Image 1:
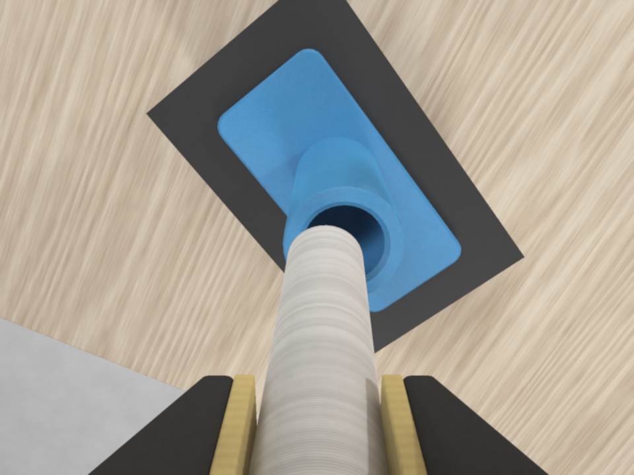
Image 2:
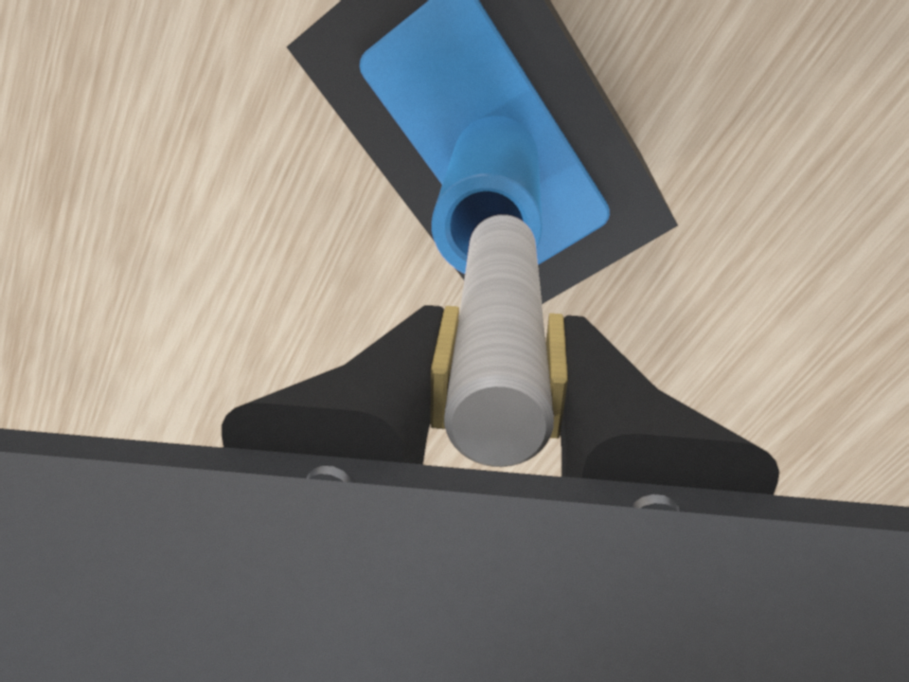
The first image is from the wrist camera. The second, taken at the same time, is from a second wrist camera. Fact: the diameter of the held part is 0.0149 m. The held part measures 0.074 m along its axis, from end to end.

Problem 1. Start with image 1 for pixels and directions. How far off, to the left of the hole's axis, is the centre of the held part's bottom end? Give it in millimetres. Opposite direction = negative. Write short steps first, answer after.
Tip at [325, 257], hole at [344, 246]
Gap along the axis ≈ 8.3 mm
Pushed straight in, it lands at [325, 243]
Its miss has a component of 18.9 px left
Scale that way ≈ 4.69 px/mm
Offset = 18.9 / 4.69 = 4.0 mm
Final answer: 4.0
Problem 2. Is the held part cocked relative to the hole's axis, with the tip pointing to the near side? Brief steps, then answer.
If it were straight, the held part would be seen about 23° from end-on
It's seen about 26° from end-on
Its back end leans 26 - 23 = 3° to the far side, so its tip points to the near side
Final answer: yes
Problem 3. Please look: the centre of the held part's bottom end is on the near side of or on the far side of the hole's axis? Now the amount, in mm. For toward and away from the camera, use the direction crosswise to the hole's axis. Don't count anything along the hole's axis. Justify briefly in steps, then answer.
Image 1: tip at [325, 257], hole at [344, 246]
Image 2: tip at [502, 245], hole at [486, 228]
Let g be the gap along the axis, d the offset away from image 1's camera, and s the offset to the right in image 1
s ≈ -4.0 mm
In image 1 it looks 2.0 mm out along the axis: 0.37 g + 0.93 d + 0.04 s = 2.0
In image 2 it looks 3.3 mm out along the axis: 0.36 g - 0.93 d + 0.12 s = 3.3
Solving: g = 8.1 mm, d = -0.9 mm
Final answer: near side, 0.9 mm
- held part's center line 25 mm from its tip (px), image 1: [323, 327]
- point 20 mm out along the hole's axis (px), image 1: [348, 286]
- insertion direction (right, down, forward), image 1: [0.01, -0.34, 0.94]
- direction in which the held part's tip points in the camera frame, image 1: [0.03, -0.39, 0.92]
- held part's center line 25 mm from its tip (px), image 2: [501, 287]
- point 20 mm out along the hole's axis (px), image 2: [482, 262]
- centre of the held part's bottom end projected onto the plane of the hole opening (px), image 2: [503, 232]
